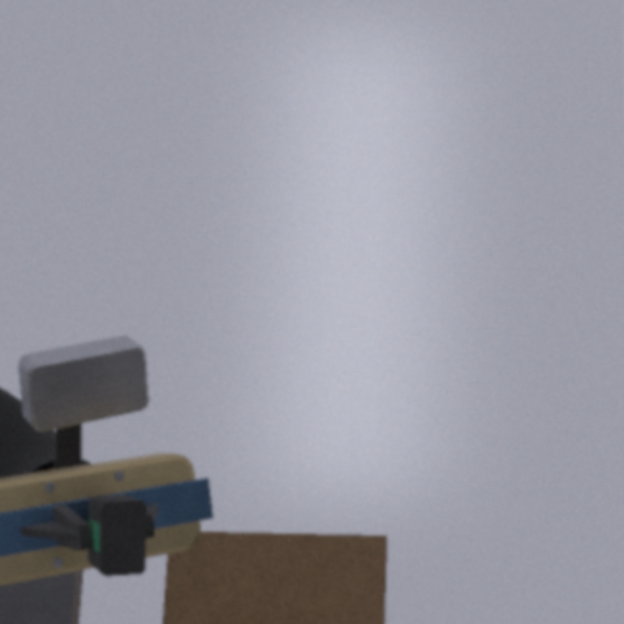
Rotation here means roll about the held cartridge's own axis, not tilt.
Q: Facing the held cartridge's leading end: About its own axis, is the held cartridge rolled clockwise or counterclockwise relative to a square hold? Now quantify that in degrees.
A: clockwise, 7°
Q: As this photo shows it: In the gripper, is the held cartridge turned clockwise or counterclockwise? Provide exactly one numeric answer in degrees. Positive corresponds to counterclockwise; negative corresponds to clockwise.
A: -7
